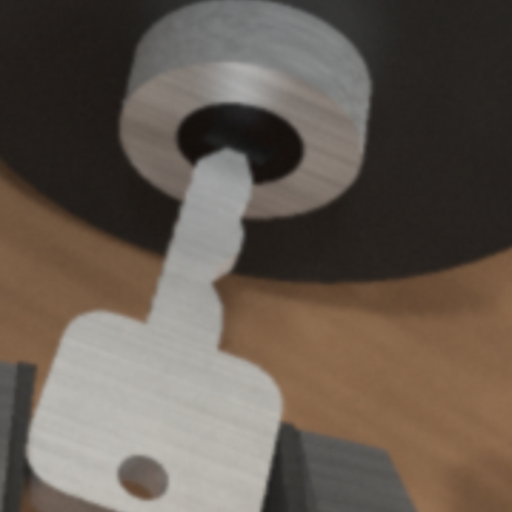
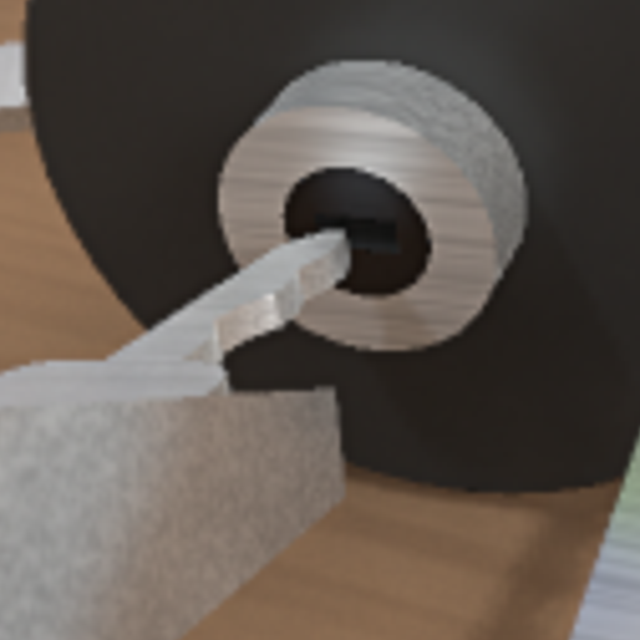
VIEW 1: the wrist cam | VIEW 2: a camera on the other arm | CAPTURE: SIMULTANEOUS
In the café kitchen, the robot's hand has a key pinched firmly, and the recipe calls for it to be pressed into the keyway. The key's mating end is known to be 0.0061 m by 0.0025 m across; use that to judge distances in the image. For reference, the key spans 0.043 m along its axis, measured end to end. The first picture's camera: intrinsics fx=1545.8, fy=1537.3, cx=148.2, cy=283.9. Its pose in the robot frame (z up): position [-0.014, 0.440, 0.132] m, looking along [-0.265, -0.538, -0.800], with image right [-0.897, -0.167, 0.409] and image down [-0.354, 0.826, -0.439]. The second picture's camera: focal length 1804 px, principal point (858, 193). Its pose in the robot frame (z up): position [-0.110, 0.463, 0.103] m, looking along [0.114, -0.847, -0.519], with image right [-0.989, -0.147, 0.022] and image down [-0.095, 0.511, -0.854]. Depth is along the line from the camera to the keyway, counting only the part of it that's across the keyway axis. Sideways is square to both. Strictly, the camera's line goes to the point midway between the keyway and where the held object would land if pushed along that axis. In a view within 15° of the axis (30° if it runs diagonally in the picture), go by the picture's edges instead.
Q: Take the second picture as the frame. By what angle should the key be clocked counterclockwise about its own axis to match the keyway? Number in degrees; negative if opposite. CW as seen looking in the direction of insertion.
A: -11

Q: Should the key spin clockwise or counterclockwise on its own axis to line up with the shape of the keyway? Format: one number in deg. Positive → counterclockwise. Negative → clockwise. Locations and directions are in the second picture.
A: -11

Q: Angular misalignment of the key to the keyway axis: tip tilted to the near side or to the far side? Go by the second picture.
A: far side

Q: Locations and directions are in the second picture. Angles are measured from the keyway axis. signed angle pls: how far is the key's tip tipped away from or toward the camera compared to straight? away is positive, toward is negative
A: +3°

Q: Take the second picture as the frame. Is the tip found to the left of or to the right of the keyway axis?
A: left

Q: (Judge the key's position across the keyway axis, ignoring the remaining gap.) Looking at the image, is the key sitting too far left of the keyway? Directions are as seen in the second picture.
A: Yes

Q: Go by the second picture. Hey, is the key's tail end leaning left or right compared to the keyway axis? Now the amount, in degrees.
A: left, 12 degrees

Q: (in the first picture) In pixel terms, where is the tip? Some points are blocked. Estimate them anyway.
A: (231, 161)

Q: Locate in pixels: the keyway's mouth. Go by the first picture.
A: (239, 144)

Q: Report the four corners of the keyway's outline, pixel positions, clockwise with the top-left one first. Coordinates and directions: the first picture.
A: (215, 123), (278, 150), (263, 166), (201, 139)

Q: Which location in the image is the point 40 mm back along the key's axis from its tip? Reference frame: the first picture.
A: (134, 498)

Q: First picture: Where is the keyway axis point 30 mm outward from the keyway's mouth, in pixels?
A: (190, 424)

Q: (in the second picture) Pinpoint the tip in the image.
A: (337, 246)

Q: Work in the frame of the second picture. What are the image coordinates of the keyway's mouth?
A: (357, 233)

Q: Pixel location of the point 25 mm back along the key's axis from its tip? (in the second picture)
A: (133, 388)

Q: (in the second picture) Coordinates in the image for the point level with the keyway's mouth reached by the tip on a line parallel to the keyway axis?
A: (349, 230)

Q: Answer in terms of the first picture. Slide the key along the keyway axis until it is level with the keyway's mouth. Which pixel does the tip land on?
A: (235, 141)
